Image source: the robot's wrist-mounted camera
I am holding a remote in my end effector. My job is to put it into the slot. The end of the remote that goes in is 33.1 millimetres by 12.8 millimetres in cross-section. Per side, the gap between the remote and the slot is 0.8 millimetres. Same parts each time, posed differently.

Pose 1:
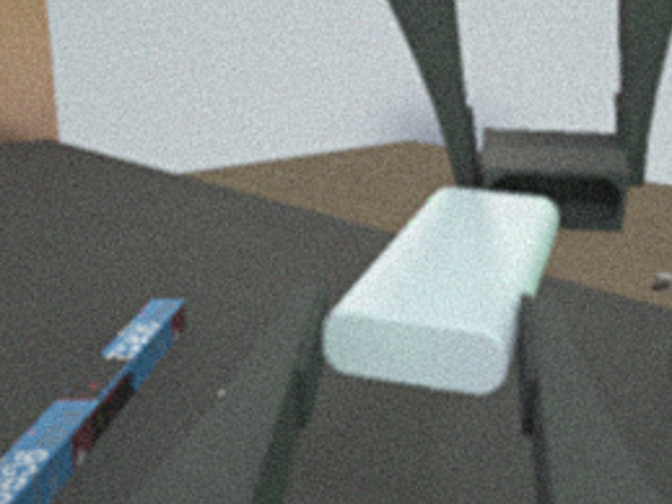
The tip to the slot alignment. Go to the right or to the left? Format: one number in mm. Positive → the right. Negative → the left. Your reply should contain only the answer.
+16.1
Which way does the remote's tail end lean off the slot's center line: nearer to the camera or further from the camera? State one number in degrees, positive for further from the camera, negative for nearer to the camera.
-11
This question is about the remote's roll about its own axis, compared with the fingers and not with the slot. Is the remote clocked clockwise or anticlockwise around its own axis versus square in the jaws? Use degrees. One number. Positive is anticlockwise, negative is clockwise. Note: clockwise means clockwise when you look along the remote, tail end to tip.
-1
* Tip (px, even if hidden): [493, 215]
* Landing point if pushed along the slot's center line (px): [493, 206]

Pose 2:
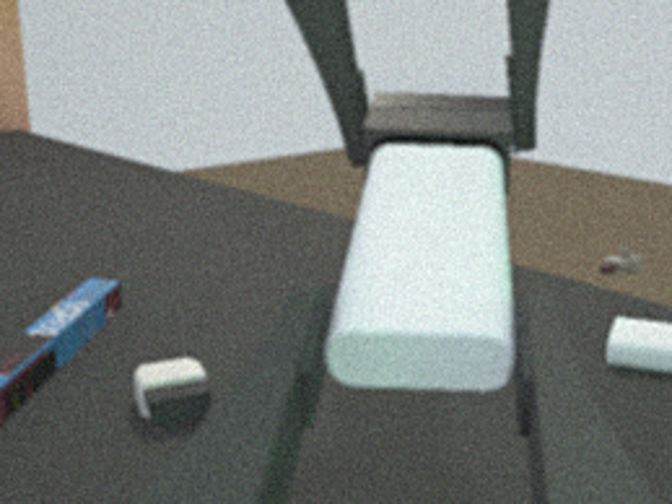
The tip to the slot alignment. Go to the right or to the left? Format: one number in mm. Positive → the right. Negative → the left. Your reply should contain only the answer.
0.0
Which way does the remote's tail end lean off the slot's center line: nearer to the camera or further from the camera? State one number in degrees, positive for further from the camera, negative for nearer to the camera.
0
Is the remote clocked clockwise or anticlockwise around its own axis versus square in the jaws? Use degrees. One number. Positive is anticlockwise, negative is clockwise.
0
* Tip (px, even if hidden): [437, 169]
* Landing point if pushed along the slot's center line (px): [437, 161]

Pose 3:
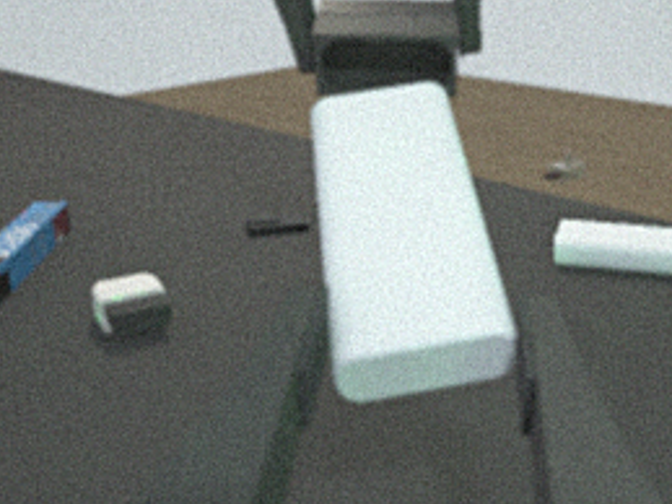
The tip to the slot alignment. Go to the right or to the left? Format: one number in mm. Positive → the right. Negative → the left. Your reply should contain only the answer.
+1.3
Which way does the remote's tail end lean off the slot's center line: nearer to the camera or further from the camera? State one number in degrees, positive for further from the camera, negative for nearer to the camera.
+8
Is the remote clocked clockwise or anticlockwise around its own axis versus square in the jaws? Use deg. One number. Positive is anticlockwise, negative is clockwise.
+6
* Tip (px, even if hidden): [380, 111]
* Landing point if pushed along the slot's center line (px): [381, 71]

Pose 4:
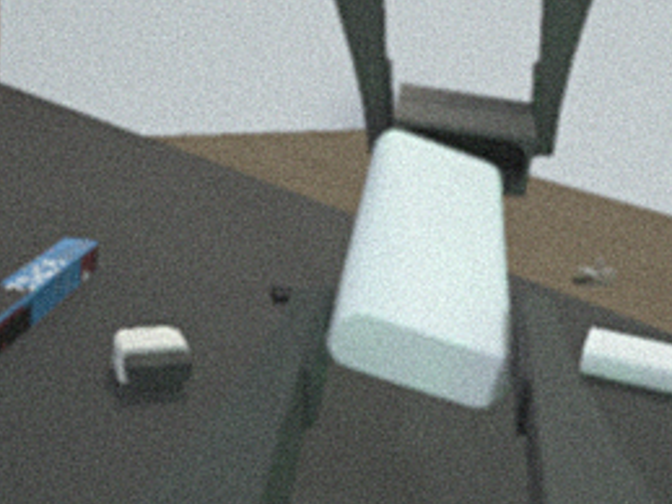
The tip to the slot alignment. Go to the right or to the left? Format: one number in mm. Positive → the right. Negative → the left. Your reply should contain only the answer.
+6.0
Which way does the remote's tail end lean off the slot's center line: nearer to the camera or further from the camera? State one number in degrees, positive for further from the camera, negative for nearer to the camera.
0
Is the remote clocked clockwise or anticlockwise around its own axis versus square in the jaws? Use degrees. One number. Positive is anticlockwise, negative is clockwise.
-20
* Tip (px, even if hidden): [436, 169]
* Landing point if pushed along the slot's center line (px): [437, 155]

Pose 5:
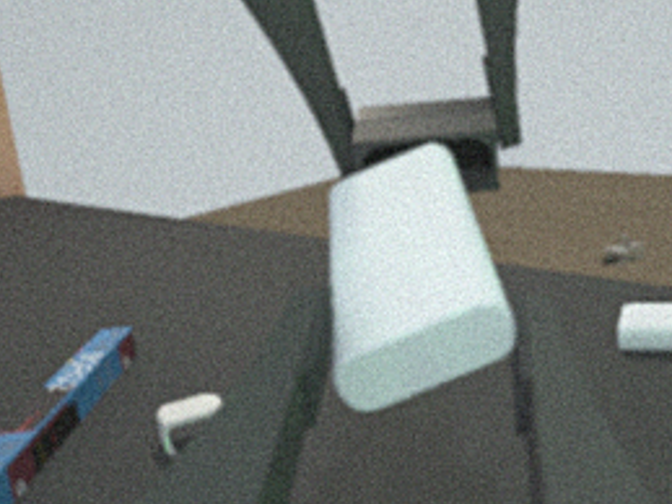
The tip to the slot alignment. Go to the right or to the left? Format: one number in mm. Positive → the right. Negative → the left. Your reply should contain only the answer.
+9.0
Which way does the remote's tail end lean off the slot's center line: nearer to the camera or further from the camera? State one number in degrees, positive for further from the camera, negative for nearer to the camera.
-2
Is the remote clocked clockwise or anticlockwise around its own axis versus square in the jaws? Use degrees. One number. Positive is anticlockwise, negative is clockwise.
+23
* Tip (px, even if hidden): [392, 184]
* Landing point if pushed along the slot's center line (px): [393, 170]
